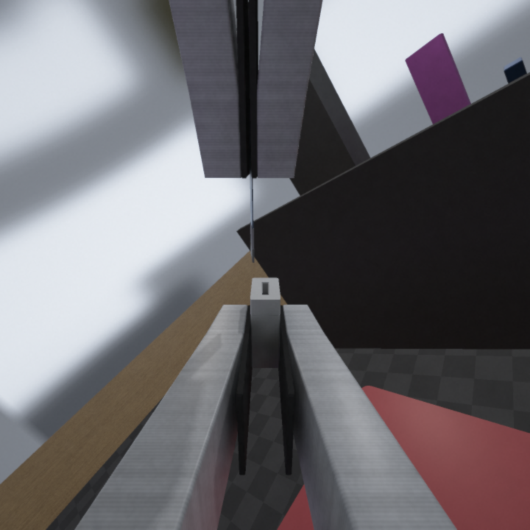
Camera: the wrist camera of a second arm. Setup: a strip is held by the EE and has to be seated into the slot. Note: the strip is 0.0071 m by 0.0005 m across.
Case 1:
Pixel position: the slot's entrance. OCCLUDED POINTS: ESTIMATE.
(265, 287)

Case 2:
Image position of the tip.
(252, 258)

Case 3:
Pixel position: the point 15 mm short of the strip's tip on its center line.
(251, 207)

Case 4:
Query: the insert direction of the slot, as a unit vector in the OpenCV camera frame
[0.00, 0.93, 0.36]

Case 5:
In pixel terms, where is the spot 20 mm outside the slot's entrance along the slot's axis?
(265, 223)

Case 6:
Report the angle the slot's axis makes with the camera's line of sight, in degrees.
64

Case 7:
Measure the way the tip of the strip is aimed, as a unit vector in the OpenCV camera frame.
[0.00, 0.91, 0.40]

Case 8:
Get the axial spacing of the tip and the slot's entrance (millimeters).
9.8

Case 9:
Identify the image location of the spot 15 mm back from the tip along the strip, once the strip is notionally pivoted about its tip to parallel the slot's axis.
(251, 206)

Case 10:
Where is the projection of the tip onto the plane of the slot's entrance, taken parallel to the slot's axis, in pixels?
(252, 288)

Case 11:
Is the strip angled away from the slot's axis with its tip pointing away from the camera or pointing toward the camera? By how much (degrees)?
3 deg away

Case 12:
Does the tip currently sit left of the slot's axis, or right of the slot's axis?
Left

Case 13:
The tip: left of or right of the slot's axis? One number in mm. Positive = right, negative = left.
-3.8

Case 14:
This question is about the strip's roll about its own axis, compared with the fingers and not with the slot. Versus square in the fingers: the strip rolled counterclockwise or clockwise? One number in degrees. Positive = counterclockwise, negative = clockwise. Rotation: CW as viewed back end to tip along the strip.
6

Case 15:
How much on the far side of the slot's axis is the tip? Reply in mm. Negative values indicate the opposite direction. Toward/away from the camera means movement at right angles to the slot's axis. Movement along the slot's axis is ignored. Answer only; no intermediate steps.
-0.2

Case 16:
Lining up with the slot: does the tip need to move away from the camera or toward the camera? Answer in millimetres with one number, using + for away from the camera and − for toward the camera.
0.2

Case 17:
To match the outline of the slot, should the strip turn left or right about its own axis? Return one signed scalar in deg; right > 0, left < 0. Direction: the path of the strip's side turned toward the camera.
-6

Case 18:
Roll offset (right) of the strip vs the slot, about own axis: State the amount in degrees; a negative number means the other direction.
6

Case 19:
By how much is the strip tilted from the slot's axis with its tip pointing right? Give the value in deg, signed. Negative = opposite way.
0
